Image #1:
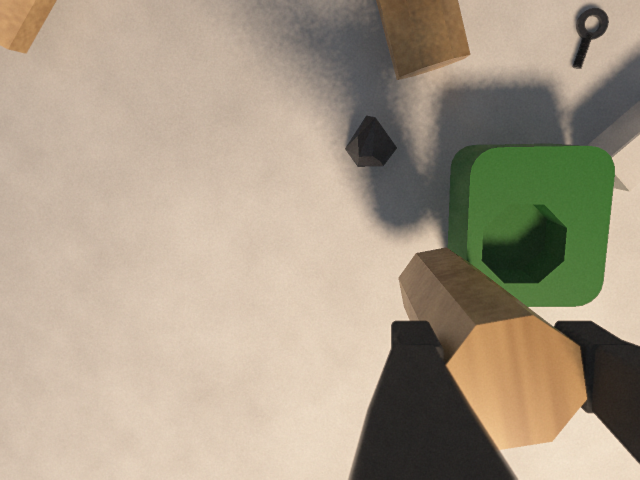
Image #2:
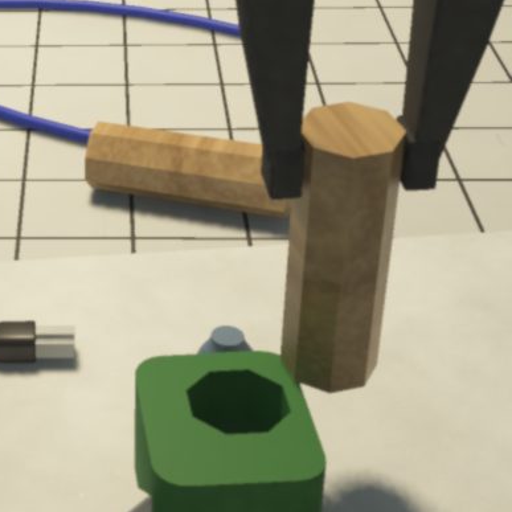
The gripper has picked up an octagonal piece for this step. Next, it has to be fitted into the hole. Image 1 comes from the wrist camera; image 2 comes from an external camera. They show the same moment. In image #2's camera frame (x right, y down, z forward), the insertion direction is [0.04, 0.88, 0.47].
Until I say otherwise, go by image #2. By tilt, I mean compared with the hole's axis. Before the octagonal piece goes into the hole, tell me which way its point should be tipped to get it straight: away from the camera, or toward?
Toward

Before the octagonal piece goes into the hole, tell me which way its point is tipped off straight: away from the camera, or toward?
Away

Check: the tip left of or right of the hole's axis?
right

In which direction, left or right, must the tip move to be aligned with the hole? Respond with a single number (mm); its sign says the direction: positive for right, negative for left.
-27.8

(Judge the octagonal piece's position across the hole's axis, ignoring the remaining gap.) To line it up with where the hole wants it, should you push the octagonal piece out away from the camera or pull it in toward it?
Pull in

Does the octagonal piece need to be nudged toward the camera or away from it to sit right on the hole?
Toward it
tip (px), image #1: (437, 285)
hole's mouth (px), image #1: (523, 244)
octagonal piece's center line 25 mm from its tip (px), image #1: (450, 302)
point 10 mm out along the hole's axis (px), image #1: (532, 250)
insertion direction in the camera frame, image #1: [0.07, -0.21, 0.98]
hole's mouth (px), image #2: (237, 400)
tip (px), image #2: (328, 361)
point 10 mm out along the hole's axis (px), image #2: (239, 376)
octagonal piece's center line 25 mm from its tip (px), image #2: (334, 302)
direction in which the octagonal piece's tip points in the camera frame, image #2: [0.06, 0.85, 0.53]
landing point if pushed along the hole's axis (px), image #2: (327, 364)
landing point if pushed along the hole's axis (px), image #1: (436, 284)

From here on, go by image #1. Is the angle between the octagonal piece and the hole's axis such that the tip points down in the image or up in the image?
down

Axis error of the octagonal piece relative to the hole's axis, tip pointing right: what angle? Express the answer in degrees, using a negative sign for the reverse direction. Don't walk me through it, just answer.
-1
